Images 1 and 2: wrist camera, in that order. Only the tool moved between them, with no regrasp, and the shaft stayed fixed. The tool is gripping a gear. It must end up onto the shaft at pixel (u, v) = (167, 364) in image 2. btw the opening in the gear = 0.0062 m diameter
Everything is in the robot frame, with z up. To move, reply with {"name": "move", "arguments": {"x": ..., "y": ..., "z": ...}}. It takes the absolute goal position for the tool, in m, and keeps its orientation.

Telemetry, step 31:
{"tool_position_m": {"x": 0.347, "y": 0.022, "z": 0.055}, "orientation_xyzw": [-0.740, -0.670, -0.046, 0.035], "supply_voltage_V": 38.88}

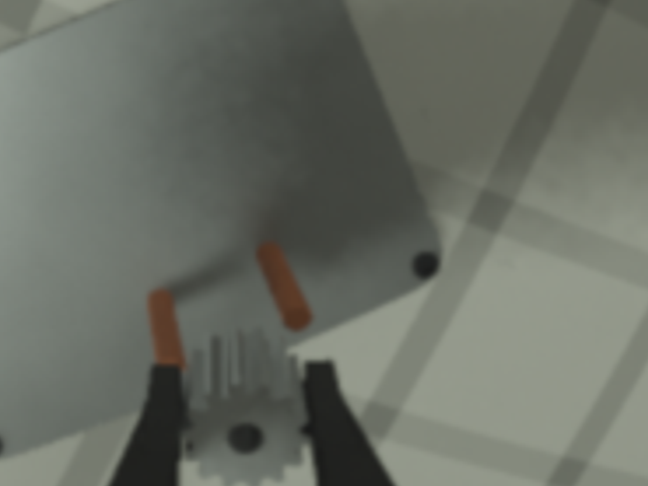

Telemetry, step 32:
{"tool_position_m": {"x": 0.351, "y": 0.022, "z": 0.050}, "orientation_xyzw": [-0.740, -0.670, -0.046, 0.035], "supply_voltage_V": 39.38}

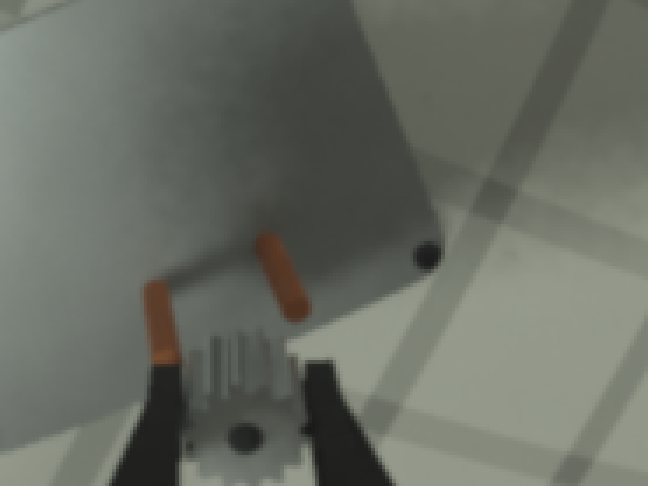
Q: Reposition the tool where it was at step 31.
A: {"name": "move", "arguments": {"x": 0.347, "y": 0.022, "z": 0.055}}
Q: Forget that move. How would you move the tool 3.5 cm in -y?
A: {"name": "move", "arguments": {"x": 0.351, "y": -0.013, "z": 0.050}}
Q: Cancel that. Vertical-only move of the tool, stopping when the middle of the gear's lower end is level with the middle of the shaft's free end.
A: {"name": "move", "arguments": {"x": 0.351, "y": 0.022, "z": 0.045}}
